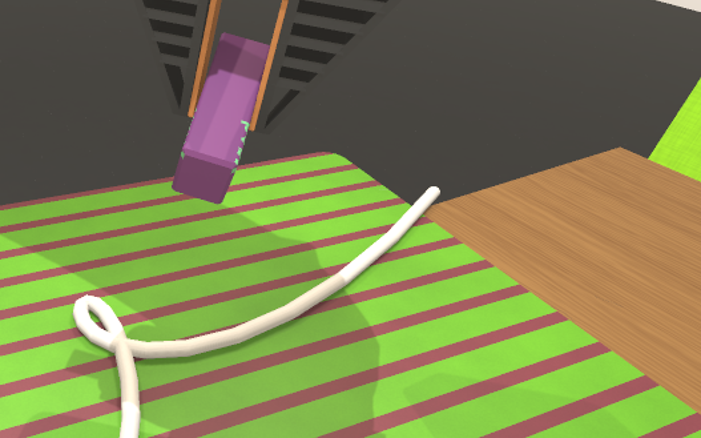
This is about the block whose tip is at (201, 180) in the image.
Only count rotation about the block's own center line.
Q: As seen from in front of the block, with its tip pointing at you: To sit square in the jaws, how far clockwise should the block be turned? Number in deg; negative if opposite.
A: -6
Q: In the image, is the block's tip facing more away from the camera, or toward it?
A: Toward
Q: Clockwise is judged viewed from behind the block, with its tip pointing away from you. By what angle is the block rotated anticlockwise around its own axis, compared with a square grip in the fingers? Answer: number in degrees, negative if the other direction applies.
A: 6
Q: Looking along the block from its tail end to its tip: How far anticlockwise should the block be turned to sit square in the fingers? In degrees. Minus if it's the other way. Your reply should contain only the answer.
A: -6
